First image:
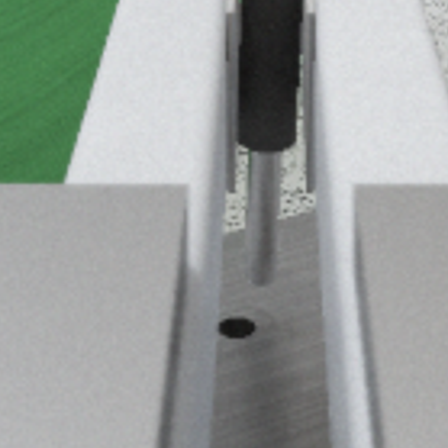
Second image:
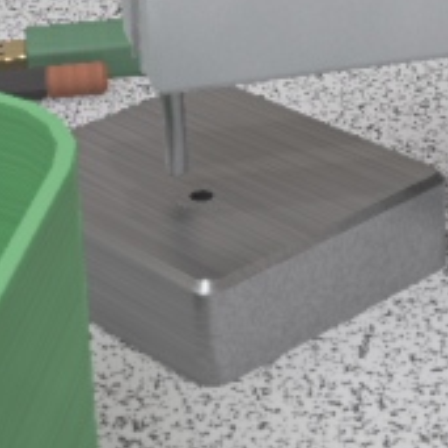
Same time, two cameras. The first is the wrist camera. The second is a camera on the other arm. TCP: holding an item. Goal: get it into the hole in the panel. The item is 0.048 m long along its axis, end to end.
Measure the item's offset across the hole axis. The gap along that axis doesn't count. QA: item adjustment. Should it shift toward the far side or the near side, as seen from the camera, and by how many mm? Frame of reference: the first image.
Near side, 3.7 mm
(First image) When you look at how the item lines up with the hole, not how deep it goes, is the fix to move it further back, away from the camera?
No
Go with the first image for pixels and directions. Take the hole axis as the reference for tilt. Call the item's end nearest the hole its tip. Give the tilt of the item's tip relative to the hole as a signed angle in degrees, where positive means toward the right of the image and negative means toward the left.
-2°
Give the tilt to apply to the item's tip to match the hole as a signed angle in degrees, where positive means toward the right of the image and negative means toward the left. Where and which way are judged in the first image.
+2°
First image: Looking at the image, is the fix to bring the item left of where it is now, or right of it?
The fix is to bring it left.
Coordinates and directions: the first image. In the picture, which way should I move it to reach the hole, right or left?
left
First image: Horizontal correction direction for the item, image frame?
left
